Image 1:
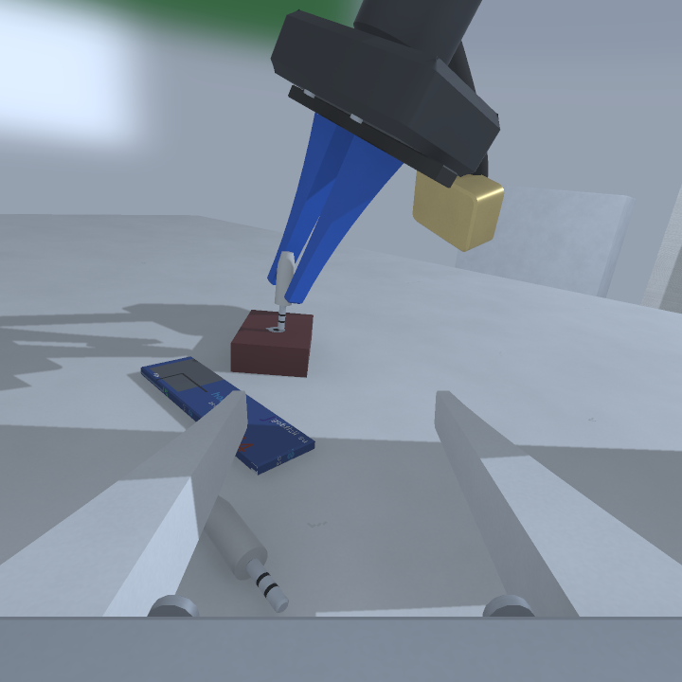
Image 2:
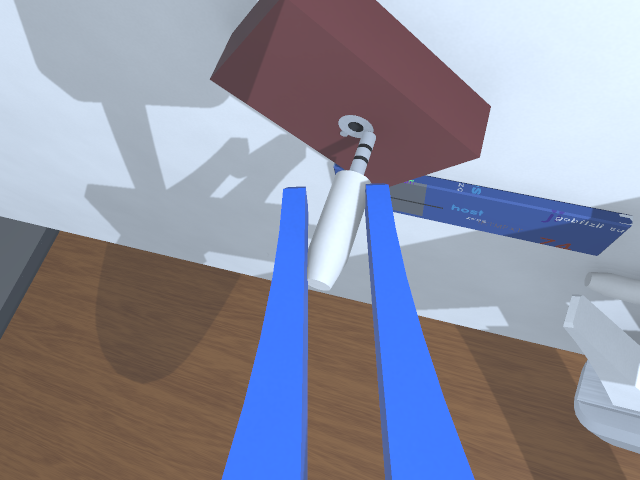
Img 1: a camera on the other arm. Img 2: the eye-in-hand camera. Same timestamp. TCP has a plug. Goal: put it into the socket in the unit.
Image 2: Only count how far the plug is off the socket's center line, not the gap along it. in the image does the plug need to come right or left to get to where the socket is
left
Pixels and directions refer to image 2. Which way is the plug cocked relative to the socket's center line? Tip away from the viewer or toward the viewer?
away
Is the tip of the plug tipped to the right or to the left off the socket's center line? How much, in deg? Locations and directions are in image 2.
right, 1°
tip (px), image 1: [280, 329]
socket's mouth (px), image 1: [276, 329]
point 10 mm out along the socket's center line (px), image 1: [277, 311]
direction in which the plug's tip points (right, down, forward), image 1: [-0.13, 0.95, 0.30]
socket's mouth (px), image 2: [355, 126]
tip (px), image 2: [369, 134]
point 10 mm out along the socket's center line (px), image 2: [344, 160]
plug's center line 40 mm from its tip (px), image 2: [318, 283]
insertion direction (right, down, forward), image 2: [0.30, -0.89, 0.34]
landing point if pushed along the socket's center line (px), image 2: [371, 130]
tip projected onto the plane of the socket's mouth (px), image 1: [280, 331]
